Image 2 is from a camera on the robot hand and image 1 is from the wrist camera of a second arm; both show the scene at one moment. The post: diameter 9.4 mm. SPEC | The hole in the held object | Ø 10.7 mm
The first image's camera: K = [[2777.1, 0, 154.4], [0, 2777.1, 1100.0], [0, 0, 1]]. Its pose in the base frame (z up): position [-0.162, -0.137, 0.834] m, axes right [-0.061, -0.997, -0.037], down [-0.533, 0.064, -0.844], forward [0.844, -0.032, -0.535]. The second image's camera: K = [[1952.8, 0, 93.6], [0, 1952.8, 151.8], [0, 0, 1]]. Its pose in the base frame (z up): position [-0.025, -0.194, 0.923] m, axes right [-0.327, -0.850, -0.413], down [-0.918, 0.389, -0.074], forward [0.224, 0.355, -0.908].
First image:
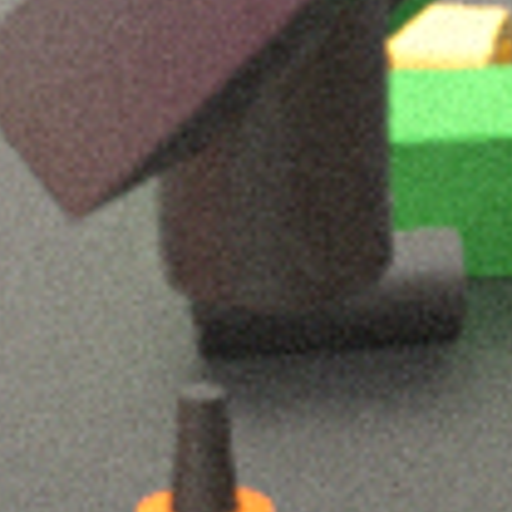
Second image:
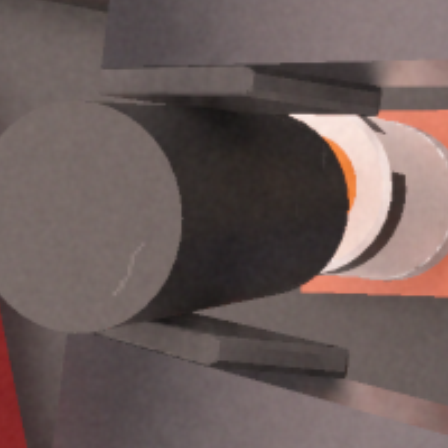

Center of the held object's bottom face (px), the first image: [276, 268]
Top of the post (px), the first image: [201, 392]
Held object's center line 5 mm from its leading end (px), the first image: [273, 182]
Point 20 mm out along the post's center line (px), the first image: [191, 50]
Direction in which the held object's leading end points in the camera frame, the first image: [0.07, 0.80, 0.59]
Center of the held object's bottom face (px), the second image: [261, 202]
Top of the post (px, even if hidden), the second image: [229, 172]
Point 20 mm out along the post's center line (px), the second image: [127, 153]
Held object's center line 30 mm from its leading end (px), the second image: [87, 215]
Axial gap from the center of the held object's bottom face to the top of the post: 9 mm
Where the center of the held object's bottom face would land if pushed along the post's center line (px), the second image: [298, 208]
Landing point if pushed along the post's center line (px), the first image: [278, 413]
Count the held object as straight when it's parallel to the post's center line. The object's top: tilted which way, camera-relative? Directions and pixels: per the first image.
Toward the camera.
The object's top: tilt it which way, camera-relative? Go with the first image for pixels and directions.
Away from the camera.
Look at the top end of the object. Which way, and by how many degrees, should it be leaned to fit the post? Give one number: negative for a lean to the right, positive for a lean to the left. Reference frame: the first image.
-1.8°
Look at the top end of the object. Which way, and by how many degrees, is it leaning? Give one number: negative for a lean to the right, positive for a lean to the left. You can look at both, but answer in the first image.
+1.8°
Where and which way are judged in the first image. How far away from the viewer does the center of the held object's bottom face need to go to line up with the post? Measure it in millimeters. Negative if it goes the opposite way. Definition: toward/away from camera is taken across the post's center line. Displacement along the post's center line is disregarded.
4
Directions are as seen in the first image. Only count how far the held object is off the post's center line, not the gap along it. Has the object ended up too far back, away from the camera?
No
